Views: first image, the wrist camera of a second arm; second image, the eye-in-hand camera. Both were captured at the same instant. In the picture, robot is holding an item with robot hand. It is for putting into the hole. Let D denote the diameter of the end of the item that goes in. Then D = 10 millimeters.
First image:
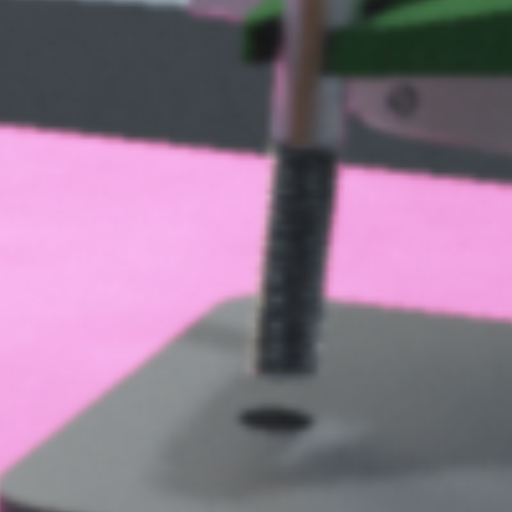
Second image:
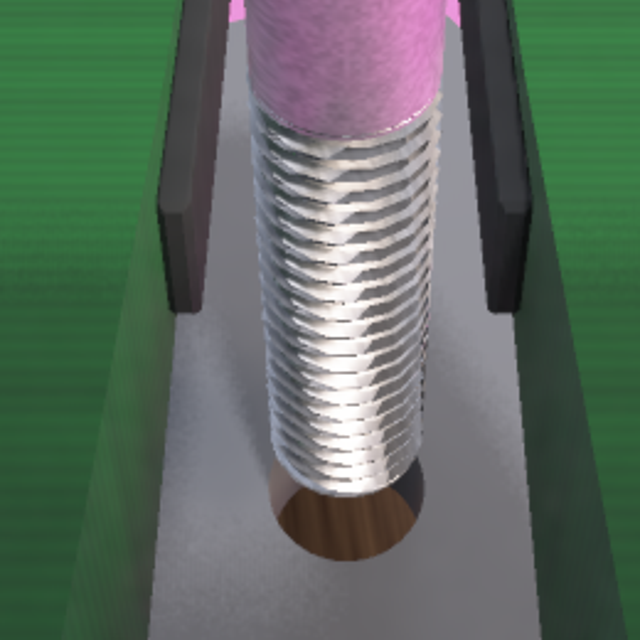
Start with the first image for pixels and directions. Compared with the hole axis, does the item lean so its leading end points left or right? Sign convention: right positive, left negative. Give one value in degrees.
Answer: 0

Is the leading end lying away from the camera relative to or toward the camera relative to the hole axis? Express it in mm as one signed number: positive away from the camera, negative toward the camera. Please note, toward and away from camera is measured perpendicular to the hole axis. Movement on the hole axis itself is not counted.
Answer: 0.1

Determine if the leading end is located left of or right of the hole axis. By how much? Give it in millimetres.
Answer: right, 0.1 mm
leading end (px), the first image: [282, 371]
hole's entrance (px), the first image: [276, 419]
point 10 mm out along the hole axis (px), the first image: [283, 351]
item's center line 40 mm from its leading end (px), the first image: [314, 79]
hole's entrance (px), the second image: [346, 484]
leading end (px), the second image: [346, 428]
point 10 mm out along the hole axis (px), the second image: [346, 400]
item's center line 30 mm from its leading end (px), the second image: [345, 102]
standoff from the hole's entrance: 7.1 mm
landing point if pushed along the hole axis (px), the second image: [346, 487]
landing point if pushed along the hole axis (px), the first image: [277, 419]
